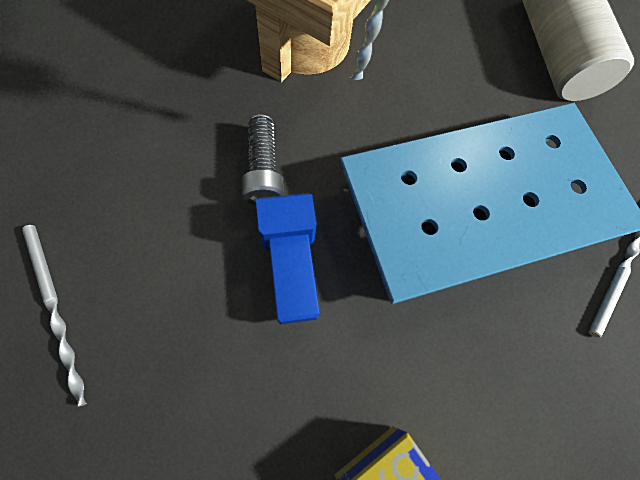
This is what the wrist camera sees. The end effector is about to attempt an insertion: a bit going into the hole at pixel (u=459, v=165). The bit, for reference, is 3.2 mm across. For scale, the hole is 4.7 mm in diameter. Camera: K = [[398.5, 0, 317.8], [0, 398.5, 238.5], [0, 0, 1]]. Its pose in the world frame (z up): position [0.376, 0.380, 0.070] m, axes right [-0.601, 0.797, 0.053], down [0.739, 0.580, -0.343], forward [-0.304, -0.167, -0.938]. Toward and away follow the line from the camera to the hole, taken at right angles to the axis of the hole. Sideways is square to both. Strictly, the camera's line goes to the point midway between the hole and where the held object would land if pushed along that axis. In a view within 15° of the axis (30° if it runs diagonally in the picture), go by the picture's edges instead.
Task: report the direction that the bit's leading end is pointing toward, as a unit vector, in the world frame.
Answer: [0.04, -0.07, -1.00]
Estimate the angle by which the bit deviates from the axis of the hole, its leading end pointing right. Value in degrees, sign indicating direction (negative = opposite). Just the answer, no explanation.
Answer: -4.5
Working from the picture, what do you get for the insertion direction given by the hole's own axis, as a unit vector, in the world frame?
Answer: [0.00, 0.00, -1.00]
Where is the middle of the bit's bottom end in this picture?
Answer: (356, 77)
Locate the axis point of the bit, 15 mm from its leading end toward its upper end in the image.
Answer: (373, 25)
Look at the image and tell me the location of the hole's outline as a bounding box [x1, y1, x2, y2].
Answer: [450, 158, 467, 172]
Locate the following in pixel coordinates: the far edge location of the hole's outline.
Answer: (461, 158)
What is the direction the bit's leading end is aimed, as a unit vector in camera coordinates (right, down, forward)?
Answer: [-0.13, 0.33, 0.93]
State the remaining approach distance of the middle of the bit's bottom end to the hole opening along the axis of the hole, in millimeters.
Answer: 22.5 mm
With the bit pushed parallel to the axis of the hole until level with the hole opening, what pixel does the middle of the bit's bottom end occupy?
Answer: (345, 133)
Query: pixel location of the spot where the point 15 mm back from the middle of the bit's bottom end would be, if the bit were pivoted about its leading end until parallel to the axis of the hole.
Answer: (367, 24)
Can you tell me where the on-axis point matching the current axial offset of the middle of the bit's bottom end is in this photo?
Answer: (495, 115)
